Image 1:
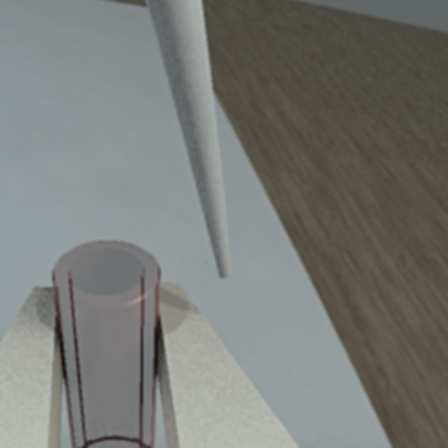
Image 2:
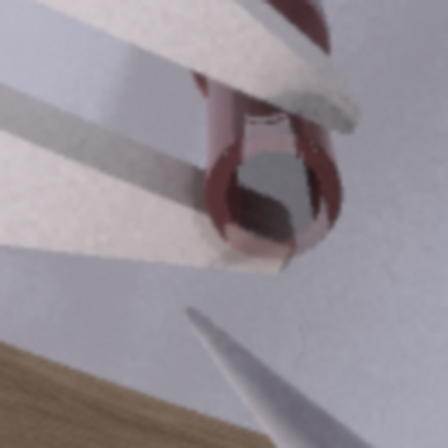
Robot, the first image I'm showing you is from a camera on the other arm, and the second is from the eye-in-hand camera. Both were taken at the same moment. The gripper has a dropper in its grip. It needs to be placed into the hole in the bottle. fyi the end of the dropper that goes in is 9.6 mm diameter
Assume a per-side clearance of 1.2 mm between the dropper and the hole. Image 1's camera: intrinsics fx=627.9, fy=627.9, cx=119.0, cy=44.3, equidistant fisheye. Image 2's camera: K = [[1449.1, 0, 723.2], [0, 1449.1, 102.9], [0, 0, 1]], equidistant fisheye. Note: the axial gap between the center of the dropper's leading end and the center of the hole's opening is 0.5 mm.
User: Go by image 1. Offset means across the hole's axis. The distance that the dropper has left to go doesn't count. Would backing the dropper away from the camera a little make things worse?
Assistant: No

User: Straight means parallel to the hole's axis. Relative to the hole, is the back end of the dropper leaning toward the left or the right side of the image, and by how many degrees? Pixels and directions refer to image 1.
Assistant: Toward the left side, 12 degrees

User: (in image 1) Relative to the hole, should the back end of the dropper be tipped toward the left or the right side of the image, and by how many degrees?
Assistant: Toward the right side, 12 degrees

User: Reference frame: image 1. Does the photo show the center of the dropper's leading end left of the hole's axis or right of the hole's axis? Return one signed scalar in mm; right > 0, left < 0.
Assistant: 19

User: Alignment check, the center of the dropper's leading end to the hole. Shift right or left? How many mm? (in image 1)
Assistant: left, 19 mm

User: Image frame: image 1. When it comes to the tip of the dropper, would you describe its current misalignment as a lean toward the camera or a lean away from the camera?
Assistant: Toward

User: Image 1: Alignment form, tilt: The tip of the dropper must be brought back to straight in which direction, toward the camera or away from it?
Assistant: The tip must be brought back 18° away from the camera.
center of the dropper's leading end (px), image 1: (225, 276)
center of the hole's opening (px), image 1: (106, 270)
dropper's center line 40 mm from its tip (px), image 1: (177, 20)
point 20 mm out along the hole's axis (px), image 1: (102, 162)
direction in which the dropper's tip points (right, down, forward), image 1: [0.20, 0.98, 0.01]
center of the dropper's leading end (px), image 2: (190, 313)
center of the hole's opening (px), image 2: (274, 197)
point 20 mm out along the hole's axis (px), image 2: (281, 262)
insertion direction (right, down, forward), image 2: [-0.32, -0.29, 0.90]
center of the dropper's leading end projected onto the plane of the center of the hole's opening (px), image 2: (190, 311)
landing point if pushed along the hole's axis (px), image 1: (225, 278)
